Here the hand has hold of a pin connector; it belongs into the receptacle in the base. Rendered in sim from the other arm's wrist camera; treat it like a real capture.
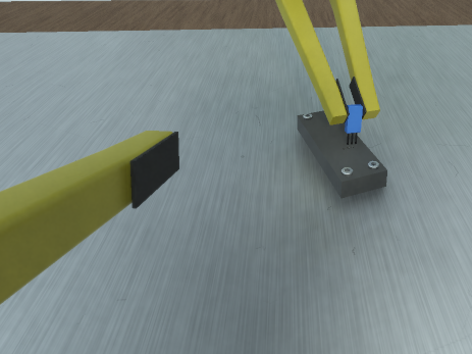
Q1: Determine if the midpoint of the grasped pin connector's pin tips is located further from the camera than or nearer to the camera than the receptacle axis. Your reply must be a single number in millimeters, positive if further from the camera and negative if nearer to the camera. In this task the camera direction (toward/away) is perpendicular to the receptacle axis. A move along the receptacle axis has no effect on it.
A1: 3.1
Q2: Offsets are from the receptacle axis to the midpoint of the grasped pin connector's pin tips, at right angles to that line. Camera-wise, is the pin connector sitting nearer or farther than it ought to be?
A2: farther
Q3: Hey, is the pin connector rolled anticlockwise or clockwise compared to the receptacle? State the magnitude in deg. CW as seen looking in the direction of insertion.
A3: Hard to tell from this view: somewhere between 38 degrees clockwise and 4 degrees anticlockwise. I'd look again from closer, or from another side.
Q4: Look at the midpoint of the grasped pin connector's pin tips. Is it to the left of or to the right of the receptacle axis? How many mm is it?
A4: 2.0 mm right
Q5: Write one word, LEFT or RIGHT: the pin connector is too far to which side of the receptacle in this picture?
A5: RIGHT
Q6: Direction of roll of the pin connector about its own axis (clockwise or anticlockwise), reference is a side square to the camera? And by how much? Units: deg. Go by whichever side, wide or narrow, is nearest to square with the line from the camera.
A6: Unclear from this view: somewhere between 12 degrees clockwise and 29 degrees anticlockwise. I'd look again from closer, or from another side.
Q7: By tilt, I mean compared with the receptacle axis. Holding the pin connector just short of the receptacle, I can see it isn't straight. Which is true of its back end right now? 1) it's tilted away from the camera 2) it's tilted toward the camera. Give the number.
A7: 1
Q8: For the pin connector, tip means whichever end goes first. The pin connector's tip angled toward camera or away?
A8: toward
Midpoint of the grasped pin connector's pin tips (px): [351, 144]
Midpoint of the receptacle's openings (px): [348, 147]
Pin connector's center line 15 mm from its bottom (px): [353, 119]
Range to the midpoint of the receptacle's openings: 23.6 cm
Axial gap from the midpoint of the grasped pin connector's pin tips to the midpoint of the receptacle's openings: 0.5 mm
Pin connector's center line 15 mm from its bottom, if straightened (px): [352, 121]
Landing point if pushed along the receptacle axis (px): [351, 144]
